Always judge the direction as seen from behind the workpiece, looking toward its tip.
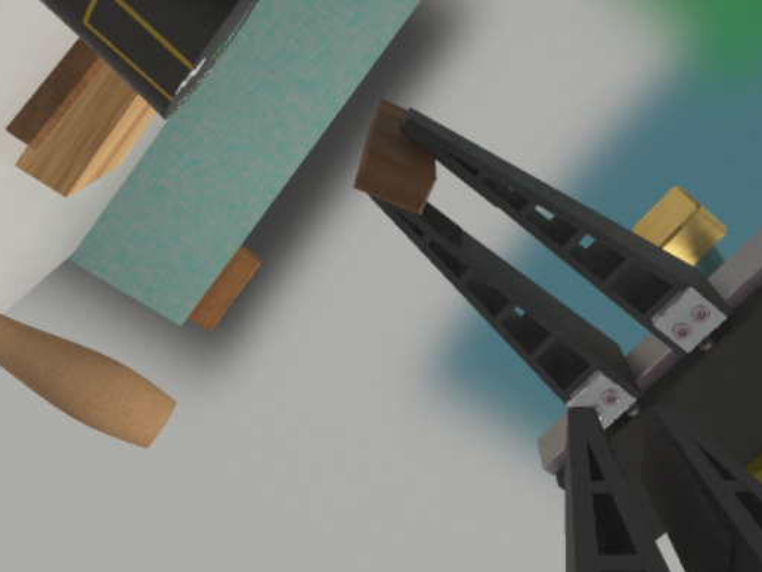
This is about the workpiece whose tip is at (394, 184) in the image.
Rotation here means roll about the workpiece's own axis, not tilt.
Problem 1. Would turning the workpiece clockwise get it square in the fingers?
No
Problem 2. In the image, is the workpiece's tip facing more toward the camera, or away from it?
Toward
